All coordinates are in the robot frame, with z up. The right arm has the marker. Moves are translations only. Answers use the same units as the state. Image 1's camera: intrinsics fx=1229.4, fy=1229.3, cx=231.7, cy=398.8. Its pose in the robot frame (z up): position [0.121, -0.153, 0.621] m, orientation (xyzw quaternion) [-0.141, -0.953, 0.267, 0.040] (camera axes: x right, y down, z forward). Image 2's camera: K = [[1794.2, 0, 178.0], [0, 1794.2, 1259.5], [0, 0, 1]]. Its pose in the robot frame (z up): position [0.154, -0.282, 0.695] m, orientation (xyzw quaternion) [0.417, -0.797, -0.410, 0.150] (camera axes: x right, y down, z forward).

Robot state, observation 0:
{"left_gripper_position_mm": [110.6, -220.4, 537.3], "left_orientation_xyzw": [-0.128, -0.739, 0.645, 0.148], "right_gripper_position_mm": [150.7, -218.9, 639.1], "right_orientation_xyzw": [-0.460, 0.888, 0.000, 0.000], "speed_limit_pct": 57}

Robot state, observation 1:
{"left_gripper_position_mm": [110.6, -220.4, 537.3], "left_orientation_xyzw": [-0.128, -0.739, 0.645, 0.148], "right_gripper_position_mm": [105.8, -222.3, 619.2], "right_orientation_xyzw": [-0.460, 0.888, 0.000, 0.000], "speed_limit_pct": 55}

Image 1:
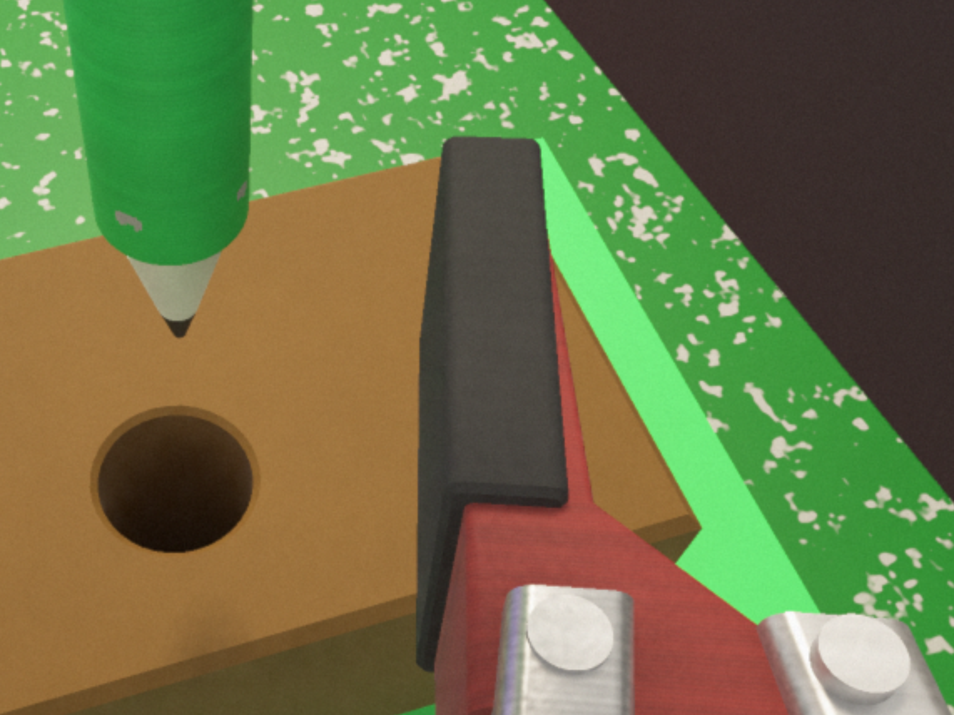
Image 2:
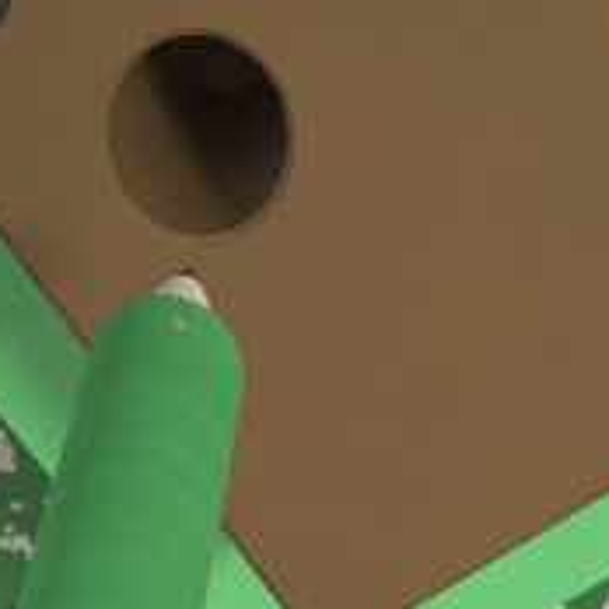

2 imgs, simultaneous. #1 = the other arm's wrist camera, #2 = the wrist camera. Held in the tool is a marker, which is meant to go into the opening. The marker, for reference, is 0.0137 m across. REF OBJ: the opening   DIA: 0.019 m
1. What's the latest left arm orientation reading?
[-0.128, -0.739, 0.645, 0.148]
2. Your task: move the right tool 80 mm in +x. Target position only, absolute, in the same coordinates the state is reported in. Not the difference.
[185.8, -222.3, 619.2]
